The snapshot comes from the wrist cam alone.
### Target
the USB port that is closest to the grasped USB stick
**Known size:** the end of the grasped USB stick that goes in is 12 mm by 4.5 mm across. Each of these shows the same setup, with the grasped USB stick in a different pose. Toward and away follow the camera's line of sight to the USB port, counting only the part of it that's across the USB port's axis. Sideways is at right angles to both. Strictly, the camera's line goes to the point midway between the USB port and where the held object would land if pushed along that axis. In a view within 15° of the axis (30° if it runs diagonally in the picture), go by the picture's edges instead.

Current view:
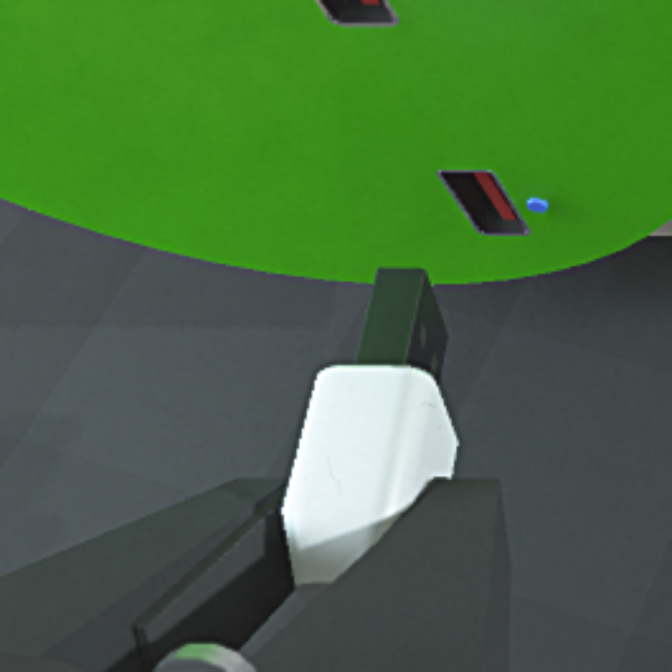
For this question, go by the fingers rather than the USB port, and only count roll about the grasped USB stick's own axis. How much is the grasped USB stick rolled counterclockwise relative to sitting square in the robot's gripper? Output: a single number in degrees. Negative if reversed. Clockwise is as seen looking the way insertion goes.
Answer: -8
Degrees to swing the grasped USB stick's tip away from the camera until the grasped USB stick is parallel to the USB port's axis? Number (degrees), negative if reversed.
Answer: -9

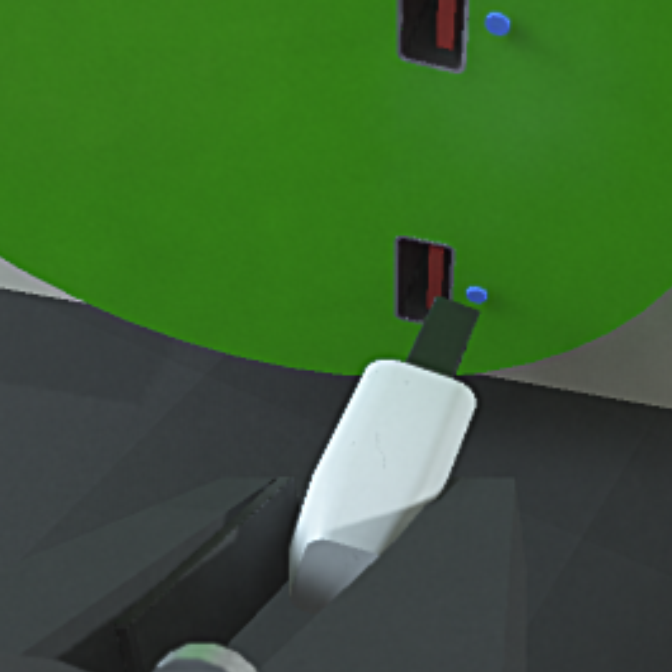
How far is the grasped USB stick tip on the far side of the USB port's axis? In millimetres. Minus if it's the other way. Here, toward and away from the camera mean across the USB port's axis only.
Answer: +1.4
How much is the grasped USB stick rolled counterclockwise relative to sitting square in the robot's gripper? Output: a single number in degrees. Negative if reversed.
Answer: -28
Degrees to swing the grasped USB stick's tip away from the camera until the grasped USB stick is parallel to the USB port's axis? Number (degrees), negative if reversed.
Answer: -9
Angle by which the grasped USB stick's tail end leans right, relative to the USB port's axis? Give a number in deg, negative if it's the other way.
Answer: -3

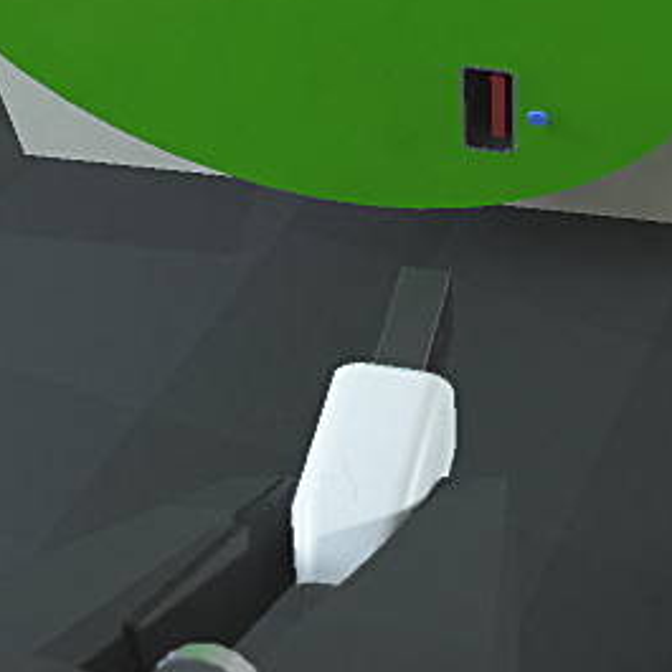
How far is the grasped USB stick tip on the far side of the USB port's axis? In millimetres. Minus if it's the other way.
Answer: -1.3
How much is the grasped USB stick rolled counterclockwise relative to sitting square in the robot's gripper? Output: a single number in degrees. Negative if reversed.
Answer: -17
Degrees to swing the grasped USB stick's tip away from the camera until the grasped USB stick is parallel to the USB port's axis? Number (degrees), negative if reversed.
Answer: +5
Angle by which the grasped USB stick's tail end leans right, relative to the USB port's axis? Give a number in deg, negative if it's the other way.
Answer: -4

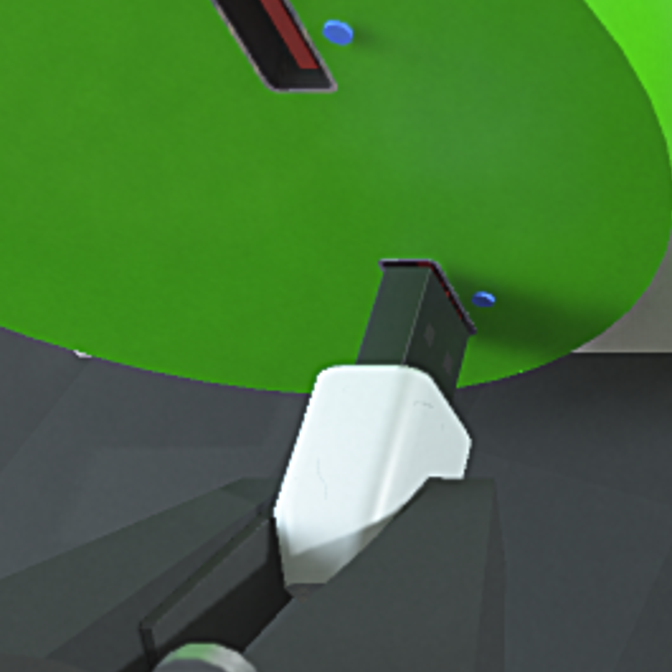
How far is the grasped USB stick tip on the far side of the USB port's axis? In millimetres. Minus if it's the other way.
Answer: +0.1
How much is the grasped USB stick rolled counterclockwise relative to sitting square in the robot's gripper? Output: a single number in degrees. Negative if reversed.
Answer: 0
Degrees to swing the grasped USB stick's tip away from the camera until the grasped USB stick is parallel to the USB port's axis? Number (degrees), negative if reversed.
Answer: 0
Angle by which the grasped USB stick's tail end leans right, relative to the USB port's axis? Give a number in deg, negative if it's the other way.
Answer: 0

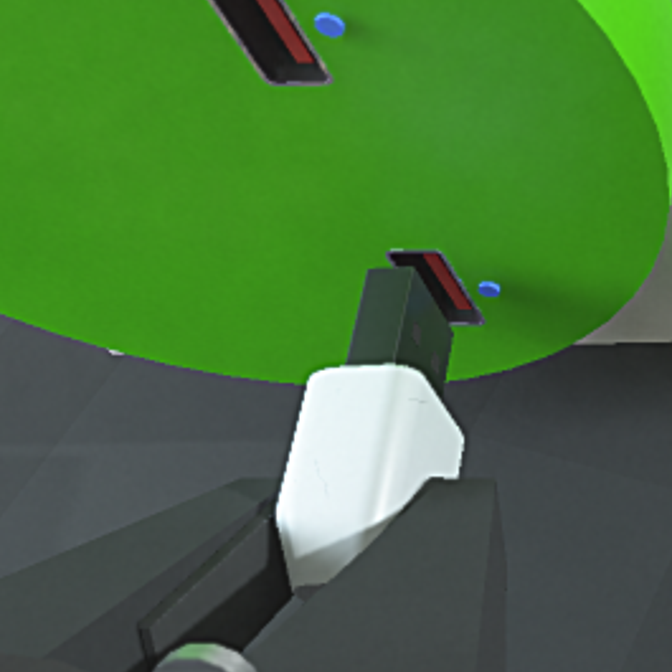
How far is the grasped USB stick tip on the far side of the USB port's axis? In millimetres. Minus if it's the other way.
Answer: -0.3
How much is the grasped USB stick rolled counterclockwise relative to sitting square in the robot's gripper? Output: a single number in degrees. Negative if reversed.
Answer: 0
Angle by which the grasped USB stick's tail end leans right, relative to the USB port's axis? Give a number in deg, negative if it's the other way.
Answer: +4

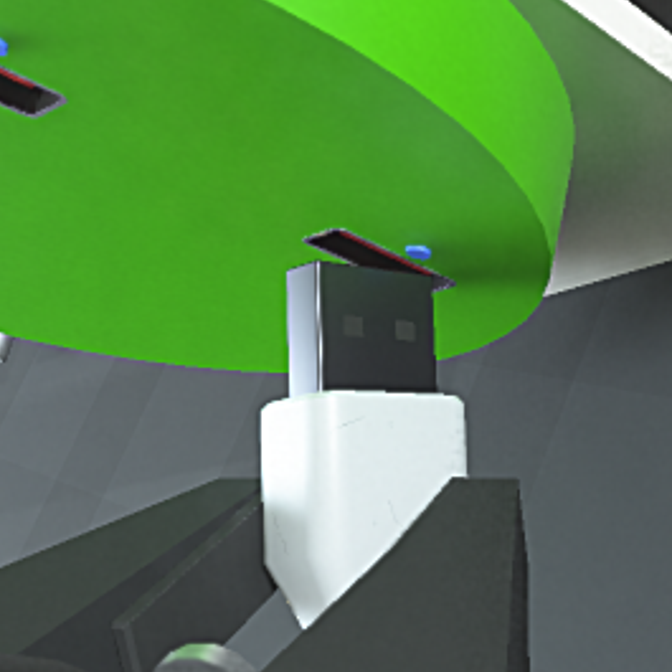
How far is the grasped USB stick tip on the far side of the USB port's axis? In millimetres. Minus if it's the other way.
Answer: -1.2
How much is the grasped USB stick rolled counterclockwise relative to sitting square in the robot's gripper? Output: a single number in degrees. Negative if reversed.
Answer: +30
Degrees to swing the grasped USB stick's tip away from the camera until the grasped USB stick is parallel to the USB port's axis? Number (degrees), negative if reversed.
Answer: +9
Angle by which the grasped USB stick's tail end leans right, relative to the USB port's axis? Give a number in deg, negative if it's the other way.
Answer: +14

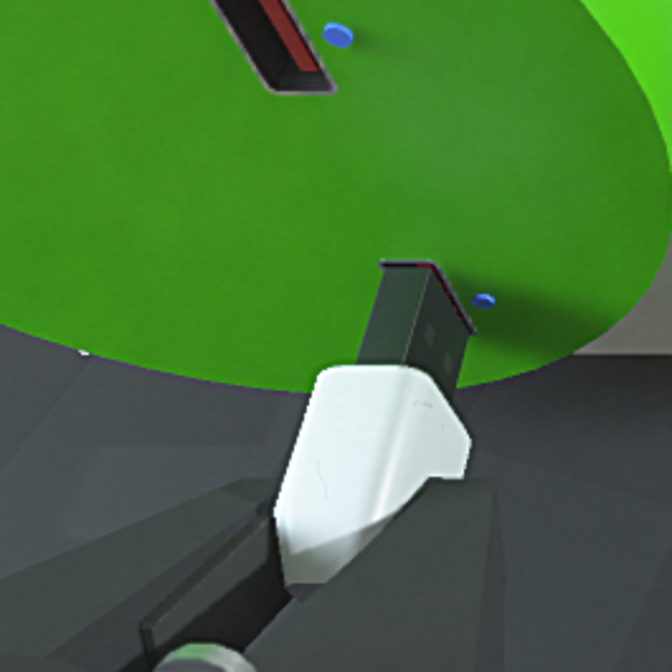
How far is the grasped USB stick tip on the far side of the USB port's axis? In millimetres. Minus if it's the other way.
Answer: 0.0
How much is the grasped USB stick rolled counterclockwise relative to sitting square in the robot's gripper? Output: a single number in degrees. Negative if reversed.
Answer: 0
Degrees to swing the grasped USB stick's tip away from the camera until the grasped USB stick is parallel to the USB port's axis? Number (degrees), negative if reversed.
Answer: 0
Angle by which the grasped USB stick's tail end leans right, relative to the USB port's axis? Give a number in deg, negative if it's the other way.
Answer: 0

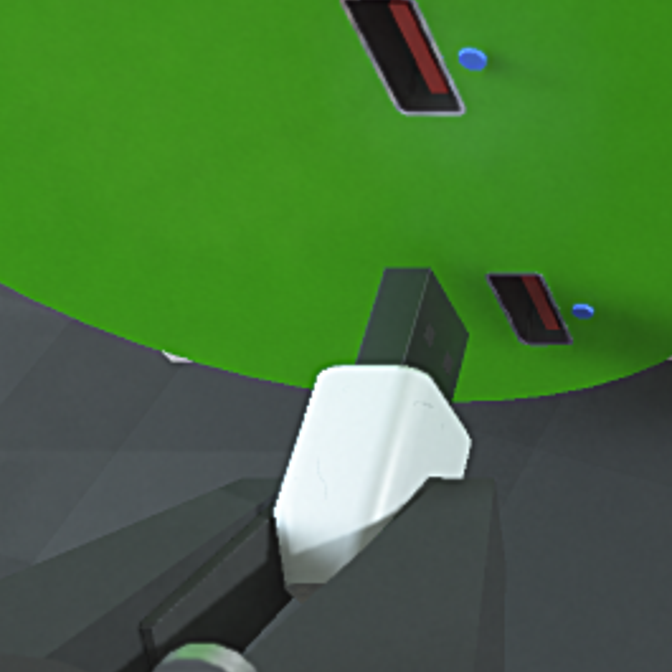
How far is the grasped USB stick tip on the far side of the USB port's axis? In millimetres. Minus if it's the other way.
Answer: -0.2
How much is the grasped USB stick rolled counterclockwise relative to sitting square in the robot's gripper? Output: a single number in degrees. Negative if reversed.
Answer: 0
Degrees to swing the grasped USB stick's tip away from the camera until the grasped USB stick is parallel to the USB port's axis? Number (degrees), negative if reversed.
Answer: 0
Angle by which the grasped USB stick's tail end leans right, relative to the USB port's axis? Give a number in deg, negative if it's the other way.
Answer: 0
